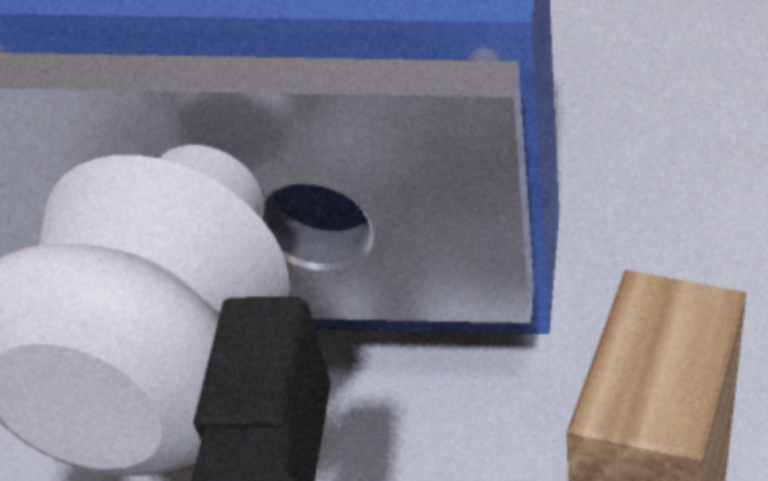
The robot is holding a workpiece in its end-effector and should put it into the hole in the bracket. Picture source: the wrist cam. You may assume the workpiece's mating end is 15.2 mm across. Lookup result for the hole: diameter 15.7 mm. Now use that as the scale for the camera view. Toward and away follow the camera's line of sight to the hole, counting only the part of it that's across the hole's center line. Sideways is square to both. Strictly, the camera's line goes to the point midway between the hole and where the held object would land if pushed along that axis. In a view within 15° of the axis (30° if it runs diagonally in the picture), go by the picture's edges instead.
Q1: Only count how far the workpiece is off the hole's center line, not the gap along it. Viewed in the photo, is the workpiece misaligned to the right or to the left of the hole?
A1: Left
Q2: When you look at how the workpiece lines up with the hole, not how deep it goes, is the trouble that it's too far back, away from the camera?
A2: No
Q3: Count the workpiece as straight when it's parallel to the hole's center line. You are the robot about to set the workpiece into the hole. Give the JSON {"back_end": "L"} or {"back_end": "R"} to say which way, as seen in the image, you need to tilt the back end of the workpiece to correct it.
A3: {"back_end": "R"}
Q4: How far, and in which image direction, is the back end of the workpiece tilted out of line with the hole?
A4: 7° to the left
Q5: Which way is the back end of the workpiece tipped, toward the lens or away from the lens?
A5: Toward the lens
